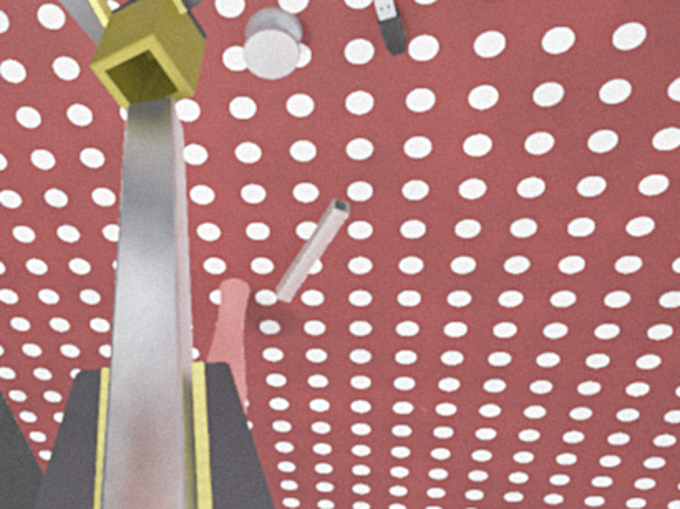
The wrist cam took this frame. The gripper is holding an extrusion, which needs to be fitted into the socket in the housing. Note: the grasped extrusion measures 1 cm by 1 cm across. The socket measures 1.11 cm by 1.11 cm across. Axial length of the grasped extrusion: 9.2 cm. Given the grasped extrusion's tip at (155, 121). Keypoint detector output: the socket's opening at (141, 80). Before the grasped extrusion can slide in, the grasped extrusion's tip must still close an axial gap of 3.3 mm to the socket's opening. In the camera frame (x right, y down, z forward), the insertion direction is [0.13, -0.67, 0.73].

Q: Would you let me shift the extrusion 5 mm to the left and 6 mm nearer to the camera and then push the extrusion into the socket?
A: Not yet. Swing the extrusion's back end 7° to the left and 7° further from the camera, pivoting on its tip. Turn it 20° anticlockwise, as seen from its back end. Then make that move, and slide it straight in.
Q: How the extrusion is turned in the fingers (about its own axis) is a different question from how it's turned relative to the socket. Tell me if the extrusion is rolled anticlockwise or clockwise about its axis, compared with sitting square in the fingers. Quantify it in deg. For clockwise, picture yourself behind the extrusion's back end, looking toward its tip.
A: anticlockwise, 9°
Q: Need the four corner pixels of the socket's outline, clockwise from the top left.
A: (104, 70), (149, 48), (179, 90), (134, 111)
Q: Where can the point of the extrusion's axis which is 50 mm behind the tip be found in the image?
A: (153, 290)
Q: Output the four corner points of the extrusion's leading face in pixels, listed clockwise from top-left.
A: (125, 105), (173, 96), (184, 136), (137, 146)
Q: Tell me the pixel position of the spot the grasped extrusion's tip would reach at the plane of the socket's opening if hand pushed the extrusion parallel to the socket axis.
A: (157, 112)
